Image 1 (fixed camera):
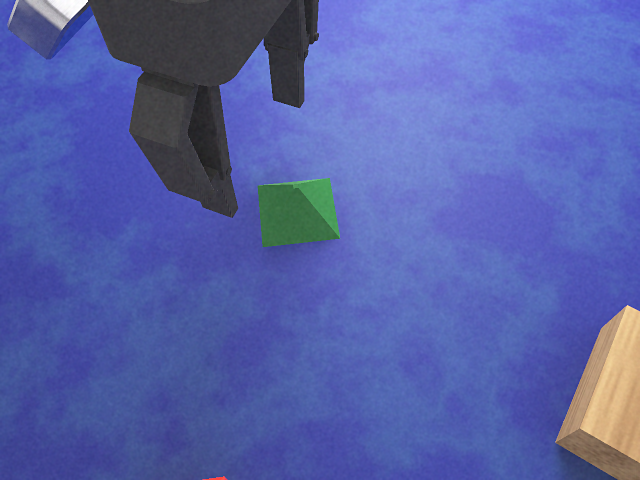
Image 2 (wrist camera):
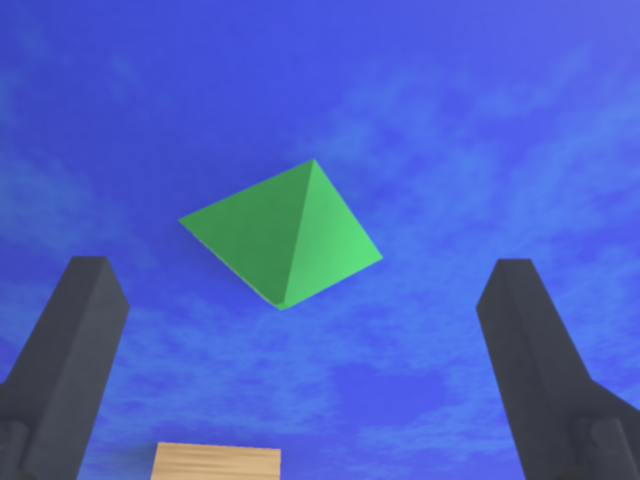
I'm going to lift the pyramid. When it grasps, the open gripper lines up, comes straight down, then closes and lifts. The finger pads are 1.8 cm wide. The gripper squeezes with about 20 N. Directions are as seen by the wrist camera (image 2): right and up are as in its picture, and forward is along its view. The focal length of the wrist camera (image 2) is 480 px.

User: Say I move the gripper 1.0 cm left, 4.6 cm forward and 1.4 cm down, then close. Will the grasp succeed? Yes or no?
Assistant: No
